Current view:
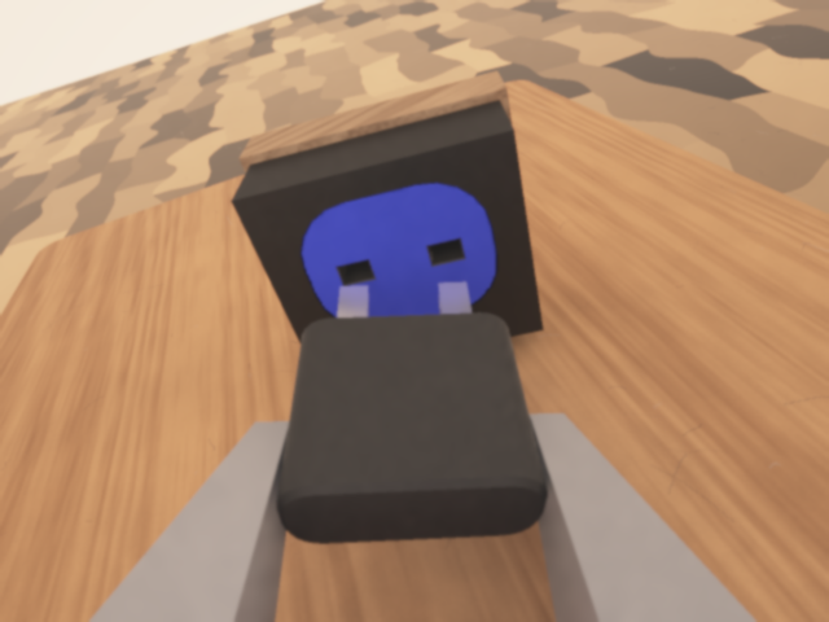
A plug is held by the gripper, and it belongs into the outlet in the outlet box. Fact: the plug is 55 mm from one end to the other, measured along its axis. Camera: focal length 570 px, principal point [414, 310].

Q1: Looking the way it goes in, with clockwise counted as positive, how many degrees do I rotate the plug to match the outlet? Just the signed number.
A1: -13

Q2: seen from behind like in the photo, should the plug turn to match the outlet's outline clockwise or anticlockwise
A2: anticlockwise

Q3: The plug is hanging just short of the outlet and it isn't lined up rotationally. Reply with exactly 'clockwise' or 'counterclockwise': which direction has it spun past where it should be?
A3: clockwise

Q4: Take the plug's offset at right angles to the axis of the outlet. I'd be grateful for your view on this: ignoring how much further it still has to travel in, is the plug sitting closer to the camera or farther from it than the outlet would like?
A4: farther

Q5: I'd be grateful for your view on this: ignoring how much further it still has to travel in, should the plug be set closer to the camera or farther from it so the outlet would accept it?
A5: closer

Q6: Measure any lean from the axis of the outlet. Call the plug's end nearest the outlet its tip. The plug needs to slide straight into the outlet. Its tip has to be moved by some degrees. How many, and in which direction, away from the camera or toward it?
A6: 5 degrees, away from the camera.

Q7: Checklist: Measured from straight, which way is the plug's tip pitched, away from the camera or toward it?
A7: The tip is pitched 5° toward the camera.
